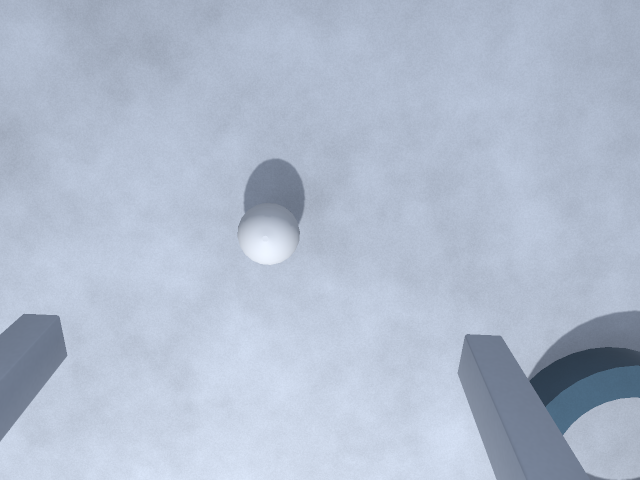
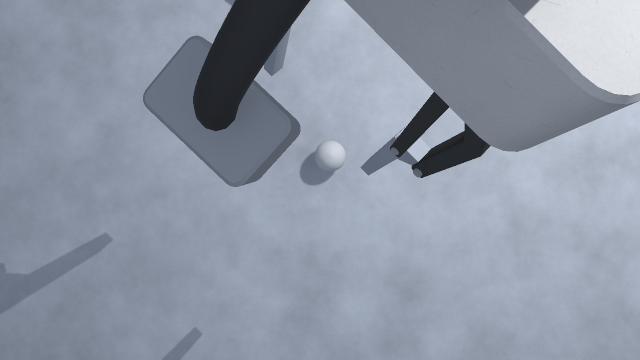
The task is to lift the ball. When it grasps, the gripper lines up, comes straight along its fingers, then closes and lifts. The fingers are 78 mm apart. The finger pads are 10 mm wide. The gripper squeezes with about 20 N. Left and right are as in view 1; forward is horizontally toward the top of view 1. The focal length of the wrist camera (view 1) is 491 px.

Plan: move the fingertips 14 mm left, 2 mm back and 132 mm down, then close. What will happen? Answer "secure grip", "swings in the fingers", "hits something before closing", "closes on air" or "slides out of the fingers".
slides out of the fingers

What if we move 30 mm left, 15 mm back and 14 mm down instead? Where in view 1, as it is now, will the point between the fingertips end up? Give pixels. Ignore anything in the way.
[141, 386]

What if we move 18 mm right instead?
[353, 346]

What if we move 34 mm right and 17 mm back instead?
[434, 427]

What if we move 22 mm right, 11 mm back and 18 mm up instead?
[383, 453]

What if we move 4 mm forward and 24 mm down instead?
[274, 294]

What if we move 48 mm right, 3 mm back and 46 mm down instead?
[446, 297]

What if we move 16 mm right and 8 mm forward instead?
[345, 306]
